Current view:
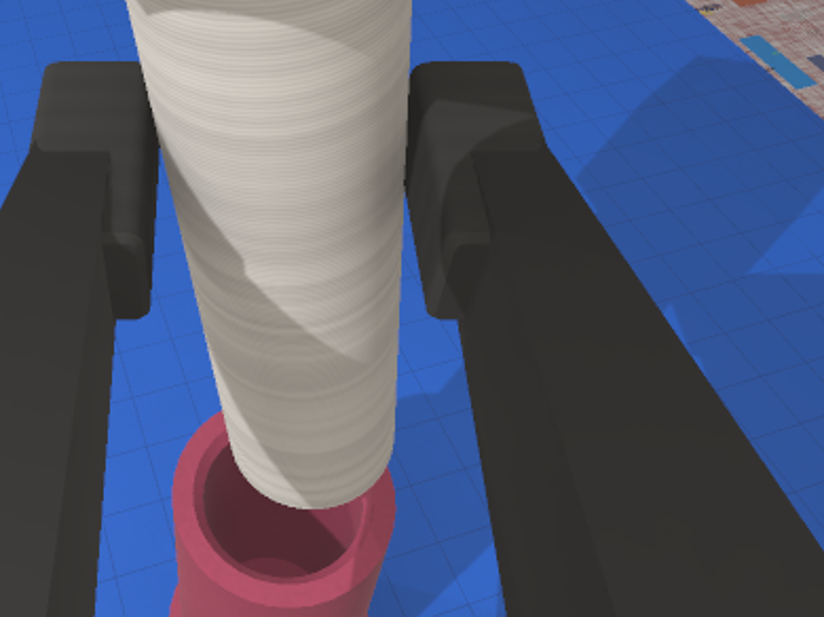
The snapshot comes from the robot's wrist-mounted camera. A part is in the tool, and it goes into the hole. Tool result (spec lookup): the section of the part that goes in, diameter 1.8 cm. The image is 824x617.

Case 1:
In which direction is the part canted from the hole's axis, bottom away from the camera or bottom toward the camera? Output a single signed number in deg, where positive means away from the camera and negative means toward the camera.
+3

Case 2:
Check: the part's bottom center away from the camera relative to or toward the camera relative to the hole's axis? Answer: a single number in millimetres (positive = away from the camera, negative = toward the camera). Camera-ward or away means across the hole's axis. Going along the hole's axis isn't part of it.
+2.7

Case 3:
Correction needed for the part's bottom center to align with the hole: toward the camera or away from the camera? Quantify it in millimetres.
toward, 2.7 mm

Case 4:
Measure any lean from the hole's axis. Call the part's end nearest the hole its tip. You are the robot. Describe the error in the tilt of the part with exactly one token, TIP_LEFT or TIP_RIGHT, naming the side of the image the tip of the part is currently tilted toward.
TIP_RIGHT

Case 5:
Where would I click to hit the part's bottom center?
(311, 429)

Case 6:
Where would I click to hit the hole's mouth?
(283, 492)

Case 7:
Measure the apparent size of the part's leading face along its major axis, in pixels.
164 px

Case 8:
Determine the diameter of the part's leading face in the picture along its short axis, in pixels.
149 px

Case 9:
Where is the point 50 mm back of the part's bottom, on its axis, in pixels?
(278, 91)

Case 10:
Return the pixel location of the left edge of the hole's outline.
(204, 479)

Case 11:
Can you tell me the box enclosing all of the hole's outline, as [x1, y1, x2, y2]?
[203, 420, 363, 573]

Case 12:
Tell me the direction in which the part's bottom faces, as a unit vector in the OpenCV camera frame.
[0.12, 0.67, 0.73]

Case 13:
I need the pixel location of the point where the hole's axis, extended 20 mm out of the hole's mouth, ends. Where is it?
(293, 401)

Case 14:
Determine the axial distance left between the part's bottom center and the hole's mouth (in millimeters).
10.4 mm

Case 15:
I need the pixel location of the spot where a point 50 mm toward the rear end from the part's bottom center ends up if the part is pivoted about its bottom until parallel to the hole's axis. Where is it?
(361, 74)

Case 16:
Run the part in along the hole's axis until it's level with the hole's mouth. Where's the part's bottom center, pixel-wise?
(304, 474)
